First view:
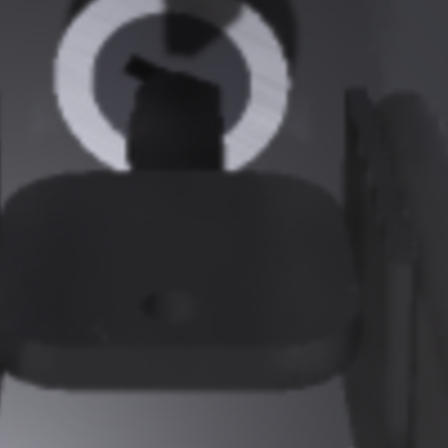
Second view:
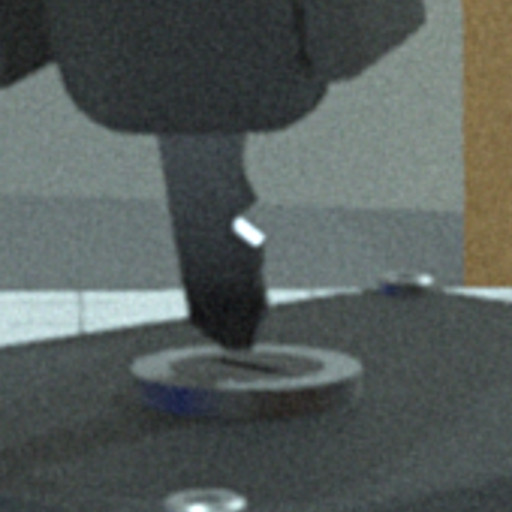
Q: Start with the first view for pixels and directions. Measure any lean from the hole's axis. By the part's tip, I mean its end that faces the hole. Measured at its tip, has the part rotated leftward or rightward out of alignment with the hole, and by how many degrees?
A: Leftward, 2.9°
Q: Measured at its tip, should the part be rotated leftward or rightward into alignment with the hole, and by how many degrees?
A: Rightward, 2.9°
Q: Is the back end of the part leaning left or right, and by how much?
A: Right, 2.9°
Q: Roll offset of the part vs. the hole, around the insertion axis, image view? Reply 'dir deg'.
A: ccw 27.4
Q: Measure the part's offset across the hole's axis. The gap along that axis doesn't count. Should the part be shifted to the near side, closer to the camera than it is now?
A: No
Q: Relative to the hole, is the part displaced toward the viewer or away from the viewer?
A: Toward the viewer
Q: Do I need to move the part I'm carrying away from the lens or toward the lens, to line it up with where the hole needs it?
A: I need to move it away from the lens.
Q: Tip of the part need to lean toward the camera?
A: Yes
